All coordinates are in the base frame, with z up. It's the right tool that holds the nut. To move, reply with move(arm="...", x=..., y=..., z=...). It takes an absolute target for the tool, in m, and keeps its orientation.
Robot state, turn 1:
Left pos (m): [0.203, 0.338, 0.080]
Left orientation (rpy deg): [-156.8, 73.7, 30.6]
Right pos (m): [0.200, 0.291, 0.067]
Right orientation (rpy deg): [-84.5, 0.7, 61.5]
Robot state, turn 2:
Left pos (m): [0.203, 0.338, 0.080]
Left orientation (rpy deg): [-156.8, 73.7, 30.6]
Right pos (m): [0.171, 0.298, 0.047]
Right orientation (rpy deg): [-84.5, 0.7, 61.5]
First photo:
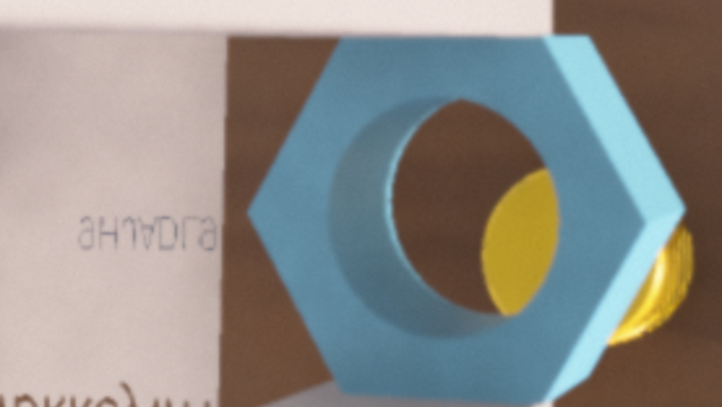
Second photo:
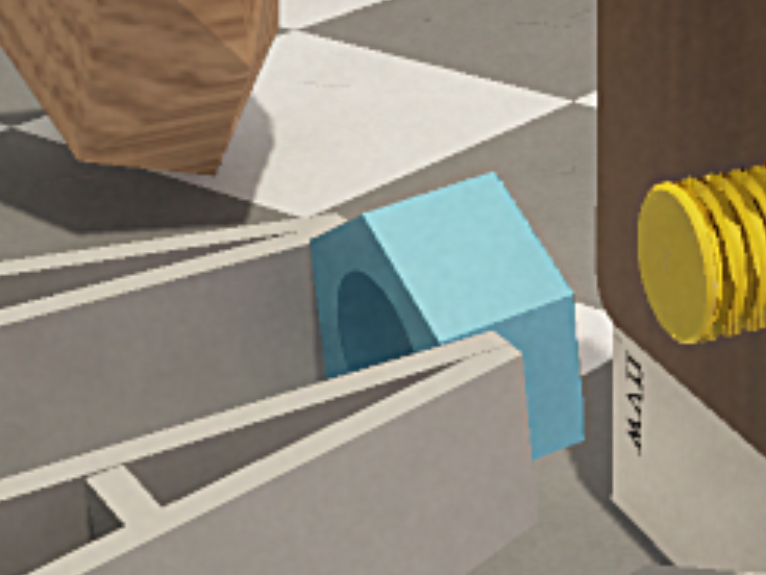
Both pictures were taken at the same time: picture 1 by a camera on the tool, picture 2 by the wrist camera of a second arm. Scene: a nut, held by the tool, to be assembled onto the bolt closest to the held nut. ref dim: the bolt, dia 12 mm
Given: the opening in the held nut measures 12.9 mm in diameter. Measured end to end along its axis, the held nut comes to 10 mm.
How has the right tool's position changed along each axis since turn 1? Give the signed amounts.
[-0.029, 0.007, -0.020]
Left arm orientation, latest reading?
[-156.8, 73.7, 30.6]
